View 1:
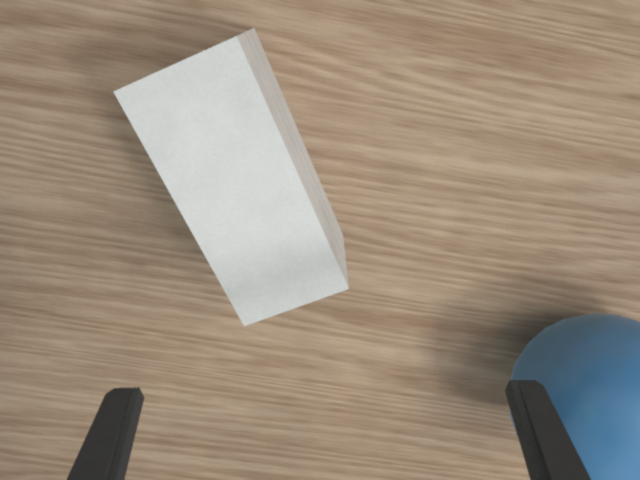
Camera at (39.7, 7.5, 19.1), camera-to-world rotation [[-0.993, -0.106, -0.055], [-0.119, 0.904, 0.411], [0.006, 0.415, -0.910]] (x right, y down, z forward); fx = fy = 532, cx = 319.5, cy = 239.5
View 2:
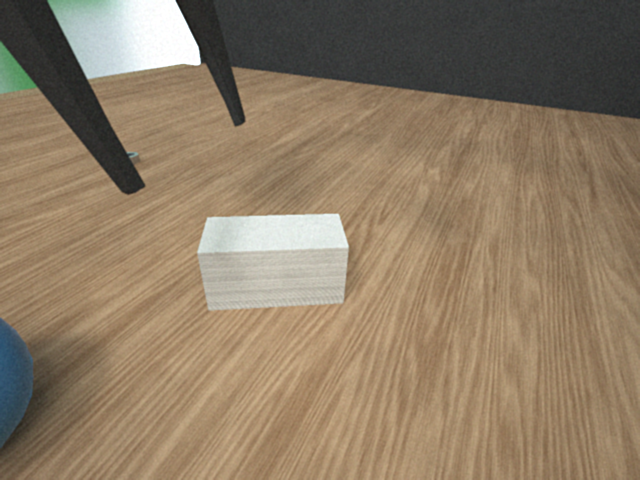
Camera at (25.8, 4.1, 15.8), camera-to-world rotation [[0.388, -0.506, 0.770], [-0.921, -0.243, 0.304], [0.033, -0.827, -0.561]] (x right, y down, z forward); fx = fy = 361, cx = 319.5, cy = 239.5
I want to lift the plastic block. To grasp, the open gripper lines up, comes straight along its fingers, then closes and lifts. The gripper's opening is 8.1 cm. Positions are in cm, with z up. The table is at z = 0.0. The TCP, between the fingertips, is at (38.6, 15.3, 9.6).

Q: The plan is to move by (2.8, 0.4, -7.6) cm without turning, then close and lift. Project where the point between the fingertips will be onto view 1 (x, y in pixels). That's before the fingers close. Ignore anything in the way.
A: (240, 246)

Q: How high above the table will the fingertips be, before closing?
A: 2.0 cm

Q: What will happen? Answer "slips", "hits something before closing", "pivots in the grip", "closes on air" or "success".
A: success
